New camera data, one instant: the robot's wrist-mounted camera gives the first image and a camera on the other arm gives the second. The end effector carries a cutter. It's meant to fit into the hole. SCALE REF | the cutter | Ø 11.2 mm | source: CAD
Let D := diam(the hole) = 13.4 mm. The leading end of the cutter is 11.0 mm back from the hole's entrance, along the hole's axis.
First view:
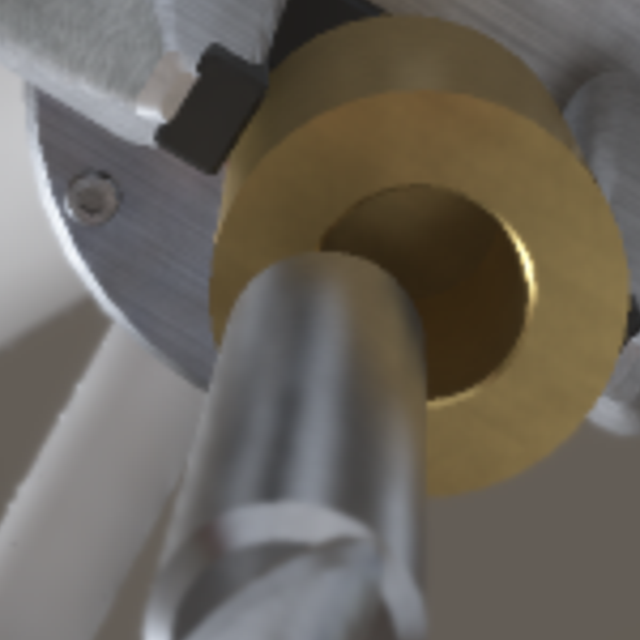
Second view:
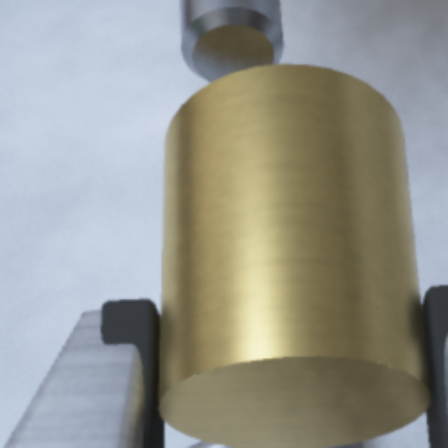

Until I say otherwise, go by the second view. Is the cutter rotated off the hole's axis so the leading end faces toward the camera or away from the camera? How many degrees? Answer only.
1° away
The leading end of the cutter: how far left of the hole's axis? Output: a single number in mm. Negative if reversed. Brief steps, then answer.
Leading end at (233, 57), hole at (284, 155)
Gap along the axis ≈ 11.0 mm
Pushed straight in, it lands at (234, 141)
Its miss has a component of 49.2 px left
Scale that way ≈ 9.47 px/mm
Offset = 49.2 / 9.47 = 5.2 mm
Final answer: 5.2
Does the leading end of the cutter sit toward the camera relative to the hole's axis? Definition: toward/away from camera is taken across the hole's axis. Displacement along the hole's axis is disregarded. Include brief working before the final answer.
The second view: leading end at (233, 57), hole at (284, 155)
The first view: leading end at (325, 343), hole at (419, 297)
Let g be the gap along the axis, d the offset away from the second view's camera, and s the offset to the right in the second view
s ≈ -5.2 mm
In the second view it looks 10.3 mm out along the axis: 0.79 g - 0.62 d - 0.02 s = 10.3
In the first view it looks -5.6 mm across the axis (right is positive): 0.63 d + 0.78 s = -5.6
Solving: g = 11.0 mm, d = -2.5 mm
Final answer: yes
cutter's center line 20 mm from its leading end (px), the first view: (308, 464)
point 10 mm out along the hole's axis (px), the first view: (426, 345)
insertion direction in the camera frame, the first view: [-0.01, -0.15, 0.99]
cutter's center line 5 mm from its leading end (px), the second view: (230, 20)
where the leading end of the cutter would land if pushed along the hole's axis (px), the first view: (324, 290)
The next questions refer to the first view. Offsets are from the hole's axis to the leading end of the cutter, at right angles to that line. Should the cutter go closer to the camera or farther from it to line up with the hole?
Farther
